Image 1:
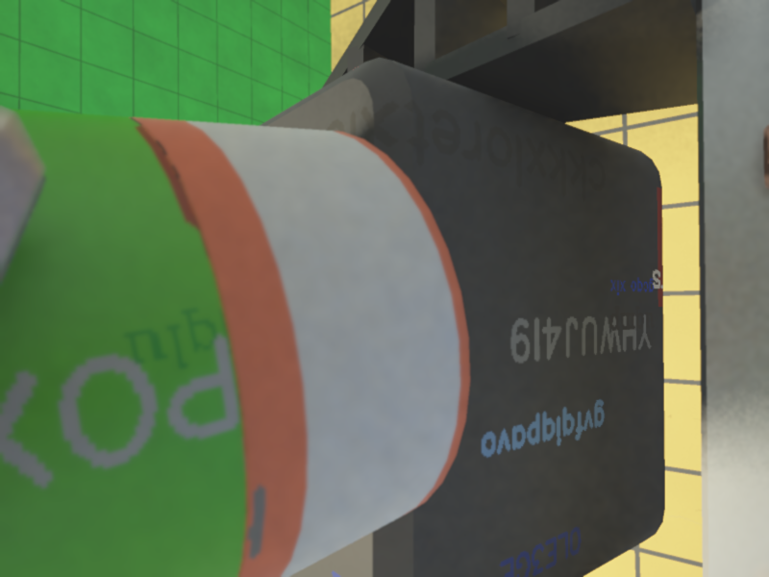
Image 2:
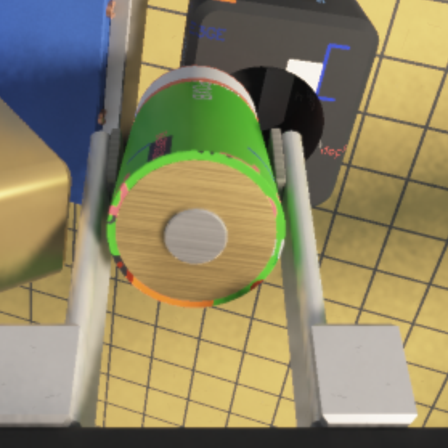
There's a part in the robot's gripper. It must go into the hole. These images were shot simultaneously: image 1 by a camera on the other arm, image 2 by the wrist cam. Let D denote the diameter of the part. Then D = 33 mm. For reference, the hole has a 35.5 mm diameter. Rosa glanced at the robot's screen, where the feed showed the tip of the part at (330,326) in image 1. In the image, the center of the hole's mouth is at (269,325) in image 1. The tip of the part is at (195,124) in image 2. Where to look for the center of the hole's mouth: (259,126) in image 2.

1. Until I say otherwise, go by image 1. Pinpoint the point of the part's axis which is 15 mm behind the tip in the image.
(152,363)
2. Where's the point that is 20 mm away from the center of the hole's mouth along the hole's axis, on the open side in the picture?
(73,331)
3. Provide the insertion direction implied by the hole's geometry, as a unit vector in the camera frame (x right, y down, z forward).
[0.79, 0.02, 0.62]
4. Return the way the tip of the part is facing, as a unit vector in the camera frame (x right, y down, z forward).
[0.77, -0.13, 0.63]
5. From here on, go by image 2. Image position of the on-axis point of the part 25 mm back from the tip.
(195,159)
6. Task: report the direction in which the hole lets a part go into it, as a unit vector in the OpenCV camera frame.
[0.00, -0.53, 0.85]
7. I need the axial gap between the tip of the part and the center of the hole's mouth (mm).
2.7 mm
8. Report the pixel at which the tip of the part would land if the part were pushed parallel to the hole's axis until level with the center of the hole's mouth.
(195,120)
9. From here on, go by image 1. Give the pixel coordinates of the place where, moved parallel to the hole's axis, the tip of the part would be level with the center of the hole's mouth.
(355,325)
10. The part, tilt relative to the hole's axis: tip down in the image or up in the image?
up
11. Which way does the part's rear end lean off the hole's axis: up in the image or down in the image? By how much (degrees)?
down, 8°
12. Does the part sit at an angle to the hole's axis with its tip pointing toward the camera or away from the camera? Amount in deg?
away, 1°
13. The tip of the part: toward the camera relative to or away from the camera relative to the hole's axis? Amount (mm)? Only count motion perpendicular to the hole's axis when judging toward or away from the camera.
toward, 17.7 mm
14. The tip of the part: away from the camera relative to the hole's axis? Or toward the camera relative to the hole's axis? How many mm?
toward, 17.7 mm
